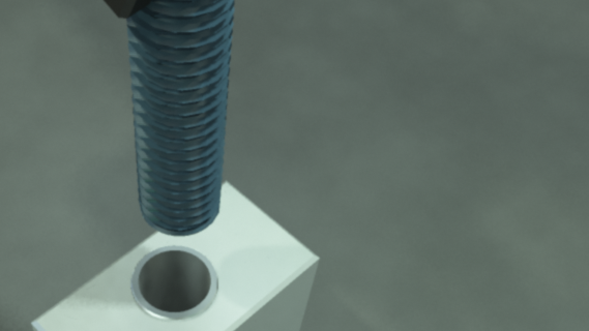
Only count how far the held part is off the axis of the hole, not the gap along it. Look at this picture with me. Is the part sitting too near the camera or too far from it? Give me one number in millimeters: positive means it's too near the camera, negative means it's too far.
-1.4 mm
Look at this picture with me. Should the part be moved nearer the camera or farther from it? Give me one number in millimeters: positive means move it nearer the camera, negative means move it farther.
+1.4 mm
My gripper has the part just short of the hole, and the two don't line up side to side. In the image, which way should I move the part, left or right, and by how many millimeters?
Left, 1.5 mm
